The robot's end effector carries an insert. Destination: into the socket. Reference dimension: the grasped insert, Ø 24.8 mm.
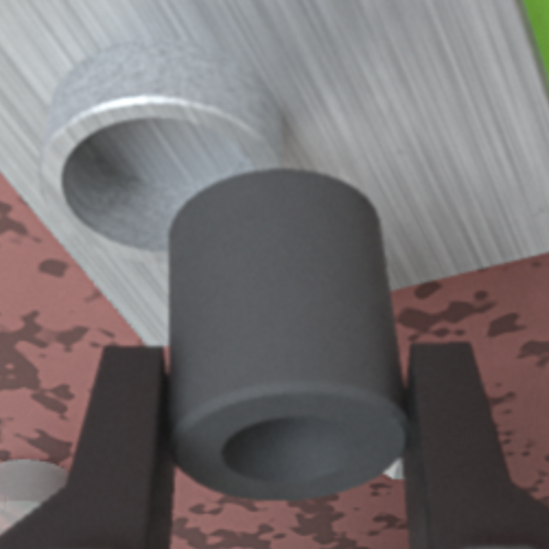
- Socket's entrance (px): (161, 188)
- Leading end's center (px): (275, 238)
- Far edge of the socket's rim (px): (161, 251)
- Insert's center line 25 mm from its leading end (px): (289, 430)
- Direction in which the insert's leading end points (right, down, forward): [-0.06, -0.76, 0.64]
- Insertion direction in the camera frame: [0.00, -0.73, 0.68]
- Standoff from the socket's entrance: 12.1 mm
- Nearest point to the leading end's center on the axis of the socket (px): (154, 263)
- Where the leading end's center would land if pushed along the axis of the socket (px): (275, 163)

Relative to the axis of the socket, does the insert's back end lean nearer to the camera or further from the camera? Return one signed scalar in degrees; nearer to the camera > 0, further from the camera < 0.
-3

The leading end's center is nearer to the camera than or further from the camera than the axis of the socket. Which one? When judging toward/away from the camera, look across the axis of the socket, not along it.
Nearer

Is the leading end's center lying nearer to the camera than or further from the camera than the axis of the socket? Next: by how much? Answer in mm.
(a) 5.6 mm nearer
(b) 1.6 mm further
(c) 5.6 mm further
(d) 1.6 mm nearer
a

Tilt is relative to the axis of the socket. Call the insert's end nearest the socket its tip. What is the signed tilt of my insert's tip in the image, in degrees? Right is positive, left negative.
-3°
